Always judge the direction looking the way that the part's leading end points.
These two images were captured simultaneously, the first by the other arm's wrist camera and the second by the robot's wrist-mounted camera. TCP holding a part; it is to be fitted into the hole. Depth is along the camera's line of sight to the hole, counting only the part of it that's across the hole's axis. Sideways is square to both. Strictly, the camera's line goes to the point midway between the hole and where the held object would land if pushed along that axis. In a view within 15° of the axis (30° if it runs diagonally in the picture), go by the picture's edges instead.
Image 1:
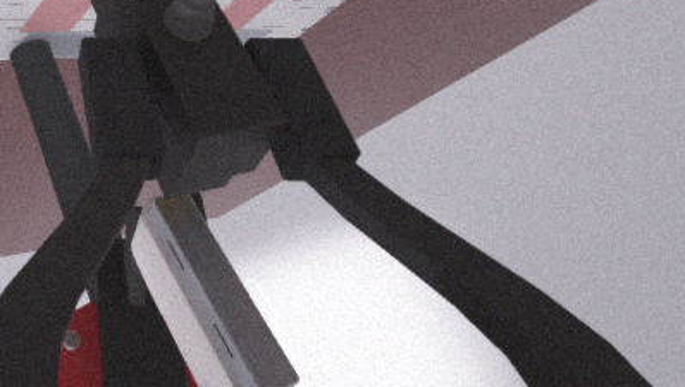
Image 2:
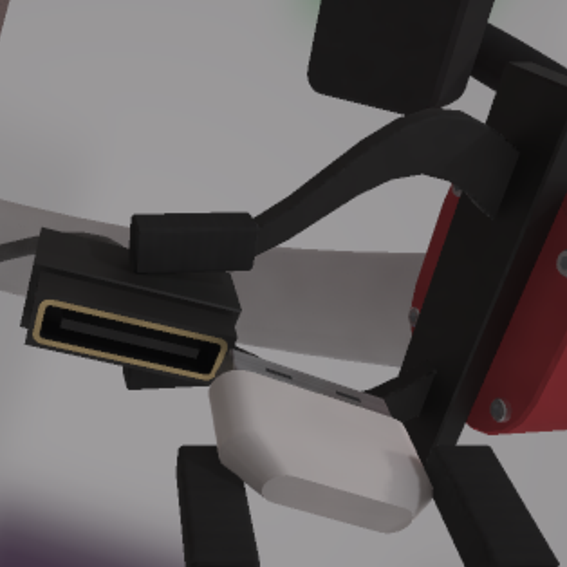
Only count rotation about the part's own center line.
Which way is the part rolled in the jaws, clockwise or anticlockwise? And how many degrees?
clockwise, 21°
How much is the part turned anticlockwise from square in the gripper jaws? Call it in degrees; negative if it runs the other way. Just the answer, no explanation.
-21
